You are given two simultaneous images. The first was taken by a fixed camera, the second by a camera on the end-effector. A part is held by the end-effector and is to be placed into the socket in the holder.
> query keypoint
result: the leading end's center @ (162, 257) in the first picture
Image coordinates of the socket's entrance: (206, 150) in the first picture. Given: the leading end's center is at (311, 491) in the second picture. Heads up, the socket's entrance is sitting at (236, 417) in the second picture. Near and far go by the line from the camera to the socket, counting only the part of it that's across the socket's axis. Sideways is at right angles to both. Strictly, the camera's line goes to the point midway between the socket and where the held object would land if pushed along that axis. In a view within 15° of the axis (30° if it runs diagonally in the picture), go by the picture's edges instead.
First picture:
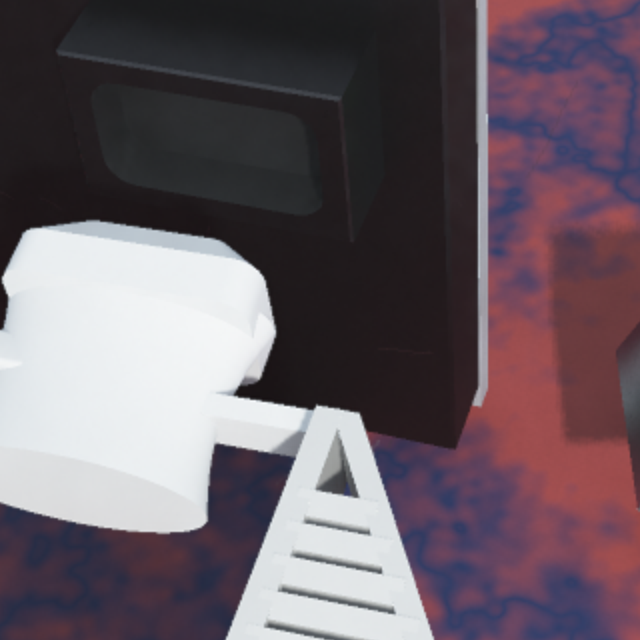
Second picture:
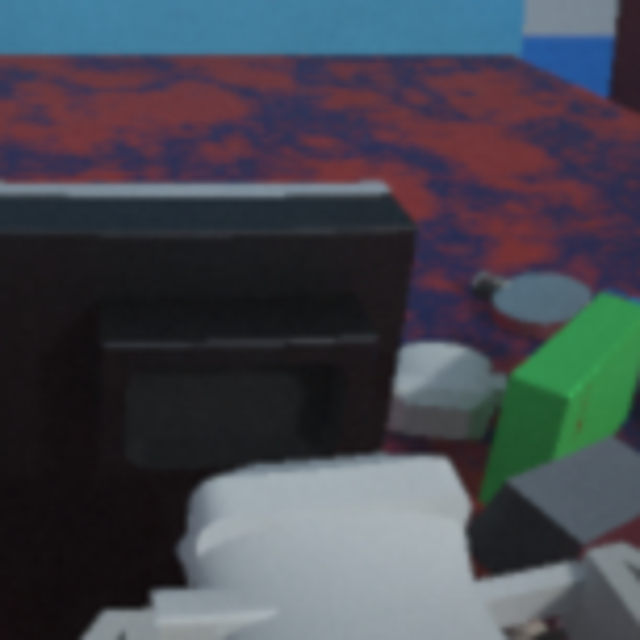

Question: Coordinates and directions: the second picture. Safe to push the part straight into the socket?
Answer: Not yet. Tilt the part's back end 7° to the near side, pivoting on its leading end. Move the part 6.7 mm left and 4.3 mm to the far side. Then push it straight in.

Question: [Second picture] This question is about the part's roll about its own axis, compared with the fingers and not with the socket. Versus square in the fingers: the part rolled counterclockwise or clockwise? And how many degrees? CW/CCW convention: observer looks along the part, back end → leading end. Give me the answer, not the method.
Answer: 0°
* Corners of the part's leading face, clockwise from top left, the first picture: (80, 218), (230, 241), (242, 294), (98, 271)
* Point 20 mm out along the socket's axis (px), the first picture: (148, 254)
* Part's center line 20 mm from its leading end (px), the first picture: (105, 393)
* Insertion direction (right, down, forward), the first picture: [0.31, -0.73, 0.61]
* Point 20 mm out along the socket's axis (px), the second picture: (256, 504)
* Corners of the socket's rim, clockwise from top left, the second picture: (127, 366), (351, 360), (336, 461), (122, 468)
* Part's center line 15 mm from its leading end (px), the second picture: (341, 586)
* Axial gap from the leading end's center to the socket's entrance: 25.5 mm
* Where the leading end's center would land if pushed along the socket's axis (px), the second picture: (275, 380)
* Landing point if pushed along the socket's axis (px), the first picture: (237, 120)

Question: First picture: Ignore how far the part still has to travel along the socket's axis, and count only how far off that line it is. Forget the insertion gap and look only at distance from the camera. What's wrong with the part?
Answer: Too close to the camera.

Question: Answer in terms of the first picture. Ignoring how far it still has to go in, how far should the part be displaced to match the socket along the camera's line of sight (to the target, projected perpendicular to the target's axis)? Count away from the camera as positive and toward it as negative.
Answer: +7.8 mm
